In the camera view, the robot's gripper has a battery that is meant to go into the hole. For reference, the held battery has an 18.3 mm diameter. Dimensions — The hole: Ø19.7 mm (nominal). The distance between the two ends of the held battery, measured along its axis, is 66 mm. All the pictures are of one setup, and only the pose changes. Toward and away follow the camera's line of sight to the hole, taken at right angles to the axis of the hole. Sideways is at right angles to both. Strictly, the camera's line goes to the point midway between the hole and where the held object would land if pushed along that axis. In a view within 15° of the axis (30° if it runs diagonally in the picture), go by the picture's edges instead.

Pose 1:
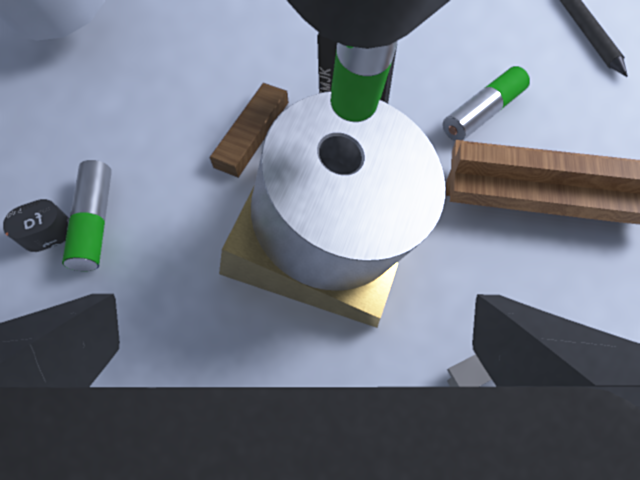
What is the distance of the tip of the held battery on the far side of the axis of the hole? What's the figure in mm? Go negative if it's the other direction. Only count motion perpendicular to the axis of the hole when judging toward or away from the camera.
2.3

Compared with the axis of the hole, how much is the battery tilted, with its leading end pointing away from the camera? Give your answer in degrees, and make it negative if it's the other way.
9

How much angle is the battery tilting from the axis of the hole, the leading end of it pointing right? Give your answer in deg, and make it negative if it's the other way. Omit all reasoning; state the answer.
7
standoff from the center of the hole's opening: 30.0 mm

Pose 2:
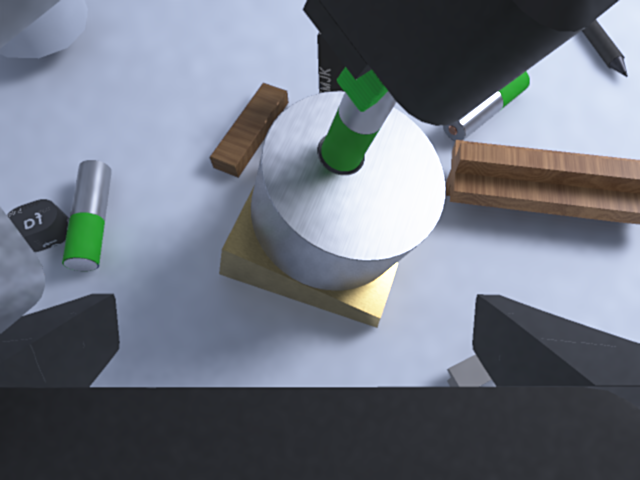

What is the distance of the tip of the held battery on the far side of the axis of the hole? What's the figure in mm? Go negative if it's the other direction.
0.0

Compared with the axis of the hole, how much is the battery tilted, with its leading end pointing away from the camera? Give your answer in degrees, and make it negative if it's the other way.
0

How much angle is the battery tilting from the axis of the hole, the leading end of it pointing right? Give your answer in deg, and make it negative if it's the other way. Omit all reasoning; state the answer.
0
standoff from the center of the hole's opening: 0.3 mm

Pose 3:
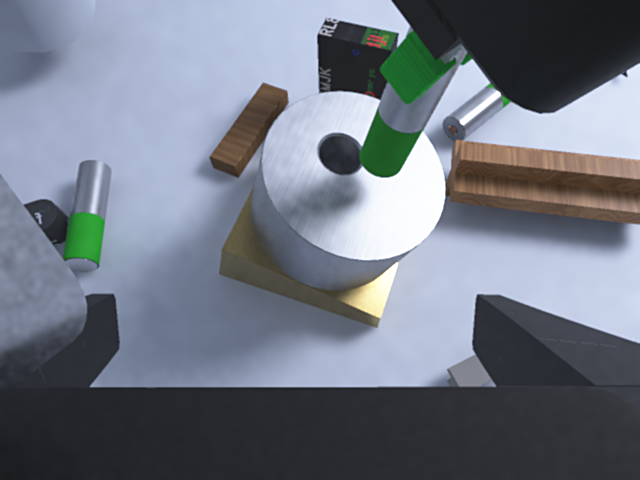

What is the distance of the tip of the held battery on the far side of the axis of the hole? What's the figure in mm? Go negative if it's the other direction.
-3.2

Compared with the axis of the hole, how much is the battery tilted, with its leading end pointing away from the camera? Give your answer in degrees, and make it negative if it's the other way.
-2

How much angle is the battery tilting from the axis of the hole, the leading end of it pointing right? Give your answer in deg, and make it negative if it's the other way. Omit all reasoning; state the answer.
6
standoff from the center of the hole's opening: 14.7 mm

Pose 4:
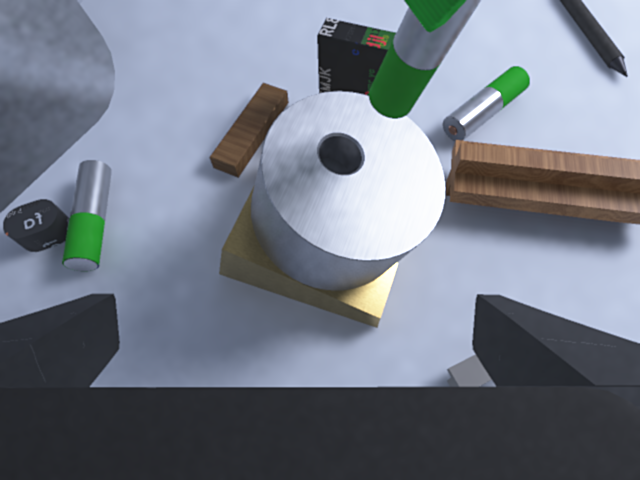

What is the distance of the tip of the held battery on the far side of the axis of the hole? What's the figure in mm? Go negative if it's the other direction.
13.8

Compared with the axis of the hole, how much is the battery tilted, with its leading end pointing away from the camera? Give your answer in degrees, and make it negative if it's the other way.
2

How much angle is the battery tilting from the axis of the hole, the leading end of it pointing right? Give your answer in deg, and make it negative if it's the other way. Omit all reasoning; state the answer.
1
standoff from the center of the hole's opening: 27.9 mm

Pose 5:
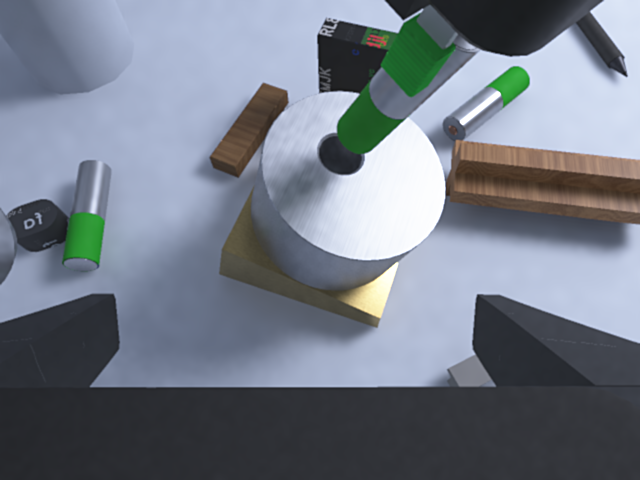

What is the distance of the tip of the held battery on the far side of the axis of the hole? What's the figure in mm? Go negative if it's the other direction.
-0.7

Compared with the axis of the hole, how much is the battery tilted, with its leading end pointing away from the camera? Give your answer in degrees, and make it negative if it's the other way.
1

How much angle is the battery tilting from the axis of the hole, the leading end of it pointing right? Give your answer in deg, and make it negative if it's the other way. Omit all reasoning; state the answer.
-10
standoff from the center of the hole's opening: 17.8 mm

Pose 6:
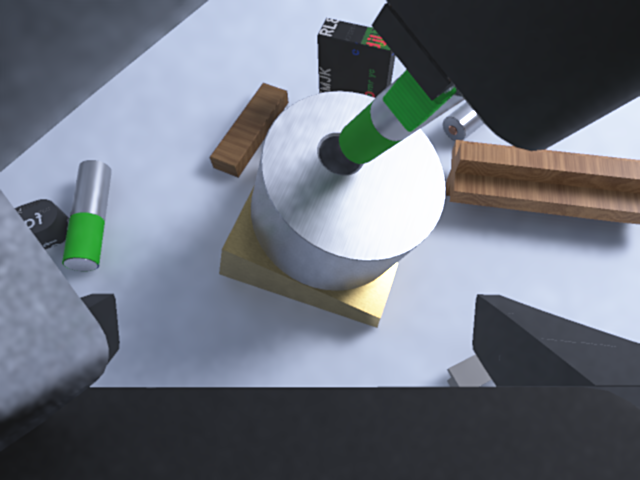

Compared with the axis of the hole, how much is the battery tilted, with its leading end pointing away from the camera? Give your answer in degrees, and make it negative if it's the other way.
7

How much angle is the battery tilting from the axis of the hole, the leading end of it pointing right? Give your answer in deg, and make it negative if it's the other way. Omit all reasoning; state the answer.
-12
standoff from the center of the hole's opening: 10.2 mm
